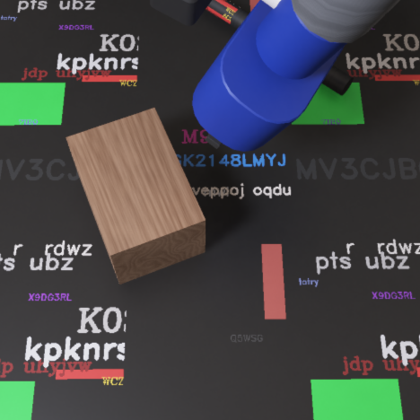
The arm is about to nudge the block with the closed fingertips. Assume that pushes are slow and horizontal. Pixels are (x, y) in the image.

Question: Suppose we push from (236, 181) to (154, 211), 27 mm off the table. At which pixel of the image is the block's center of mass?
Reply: (137, 196)

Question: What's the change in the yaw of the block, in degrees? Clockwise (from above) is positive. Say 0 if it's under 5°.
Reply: 29
